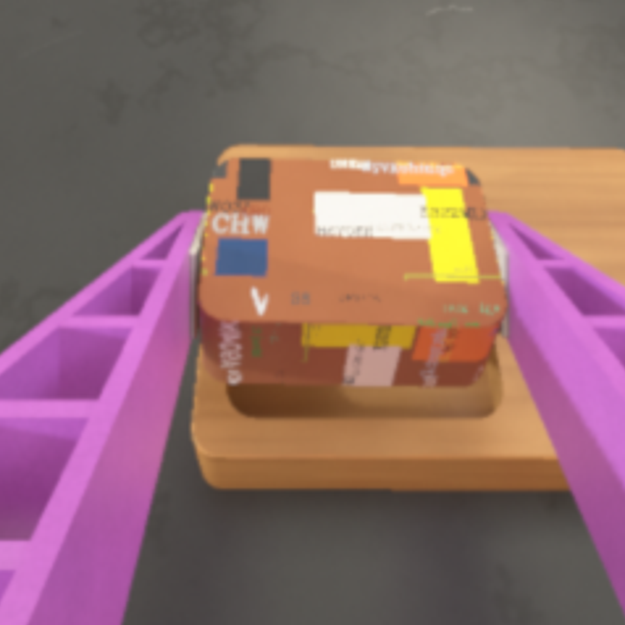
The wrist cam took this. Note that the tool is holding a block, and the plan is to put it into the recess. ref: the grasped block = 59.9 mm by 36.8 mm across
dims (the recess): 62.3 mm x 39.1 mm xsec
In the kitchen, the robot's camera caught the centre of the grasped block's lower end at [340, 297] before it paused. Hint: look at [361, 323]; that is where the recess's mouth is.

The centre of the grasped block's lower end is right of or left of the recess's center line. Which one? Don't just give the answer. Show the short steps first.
Lower end at [340, 297], recess at [361, 323]
Gap along the axis ≈ 13.2 mm
Pushed straight in, it lands at [338, 321]
Its miss has a component of 22.9 px left
Scale that way ≈ 4.26 px/mm
Offset = 22.9 / 4.26 = 5.4 mm
Answer: left
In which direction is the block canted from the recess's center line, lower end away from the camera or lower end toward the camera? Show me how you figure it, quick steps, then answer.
If it were straight, the block would be seen about 23° from end-on
It's seen about 29° from end-on
Its tail end leans 29 - 23 = 6° away from the camera, so its lower end points toward the camera
Answer: toward
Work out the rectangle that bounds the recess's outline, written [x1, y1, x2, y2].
[222, 242, 509, 419]
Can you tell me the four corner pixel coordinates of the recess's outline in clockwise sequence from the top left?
[235, 242], [477, 243], [509, 419], [222, 418]
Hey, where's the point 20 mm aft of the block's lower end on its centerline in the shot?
[348, 247]
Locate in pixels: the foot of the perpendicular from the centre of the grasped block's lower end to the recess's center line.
[364, 299]
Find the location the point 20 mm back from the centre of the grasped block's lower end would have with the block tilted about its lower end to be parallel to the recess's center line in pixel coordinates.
[345, 256]
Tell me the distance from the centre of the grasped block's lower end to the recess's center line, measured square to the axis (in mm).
5.4 mm
